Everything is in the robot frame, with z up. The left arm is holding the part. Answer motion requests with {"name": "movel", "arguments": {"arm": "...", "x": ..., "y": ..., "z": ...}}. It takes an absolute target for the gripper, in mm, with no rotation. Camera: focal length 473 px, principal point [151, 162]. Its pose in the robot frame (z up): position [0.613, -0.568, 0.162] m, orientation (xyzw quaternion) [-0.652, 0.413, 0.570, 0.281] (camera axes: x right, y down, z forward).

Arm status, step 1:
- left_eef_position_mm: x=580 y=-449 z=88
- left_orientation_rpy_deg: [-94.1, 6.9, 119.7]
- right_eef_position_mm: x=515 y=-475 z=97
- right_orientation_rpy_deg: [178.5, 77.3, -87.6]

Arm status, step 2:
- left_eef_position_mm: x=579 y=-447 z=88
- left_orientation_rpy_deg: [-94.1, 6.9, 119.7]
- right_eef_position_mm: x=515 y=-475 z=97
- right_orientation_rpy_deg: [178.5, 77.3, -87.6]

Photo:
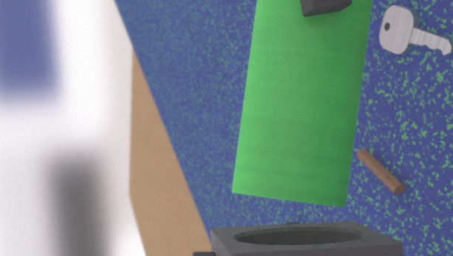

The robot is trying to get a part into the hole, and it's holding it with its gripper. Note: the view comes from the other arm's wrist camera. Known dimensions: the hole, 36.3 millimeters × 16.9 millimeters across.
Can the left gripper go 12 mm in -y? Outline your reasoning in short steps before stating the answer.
Now at x=579 y=-447 z=88
Move by x=0 y=-12 z=0
x: 579 + 0 = 579
y: -447 - 12 = -459
z: 88 + 0 = 88
So: {"name": "movel", "arguments": {"arm": "left", "x": 579, "y": -459, "z": 88}}
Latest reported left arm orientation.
[-94.1, 6.9, 119.7]
